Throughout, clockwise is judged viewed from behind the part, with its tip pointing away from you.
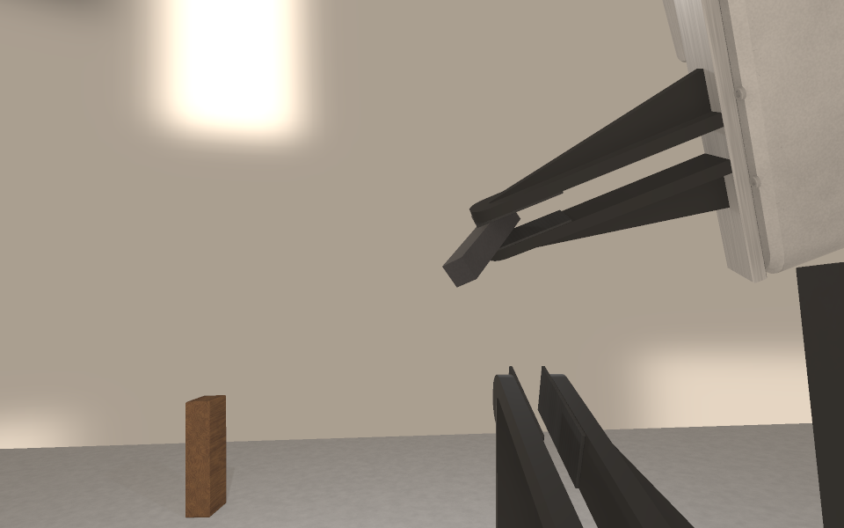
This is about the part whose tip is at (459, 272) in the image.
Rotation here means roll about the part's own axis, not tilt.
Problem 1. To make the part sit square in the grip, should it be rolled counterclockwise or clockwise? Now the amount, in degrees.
counterclockwise, 15°
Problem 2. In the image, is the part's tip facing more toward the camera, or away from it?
toward
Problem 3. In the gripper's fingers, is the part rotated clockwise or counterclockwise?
clockwise
